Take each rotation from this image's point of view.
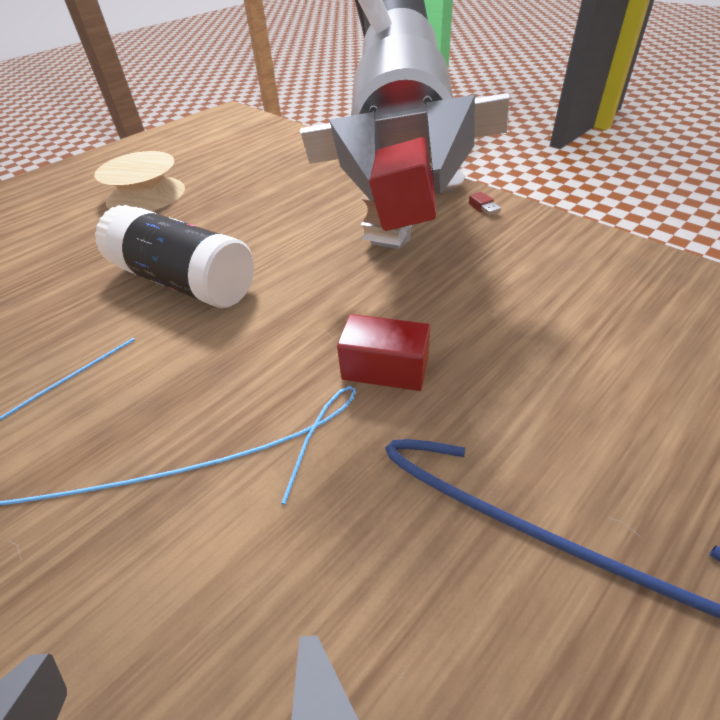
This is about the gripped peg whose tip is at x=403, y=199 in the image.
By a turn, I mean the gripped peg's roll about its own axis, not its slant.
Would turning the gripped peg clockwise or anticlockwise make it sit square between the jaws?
clockwise
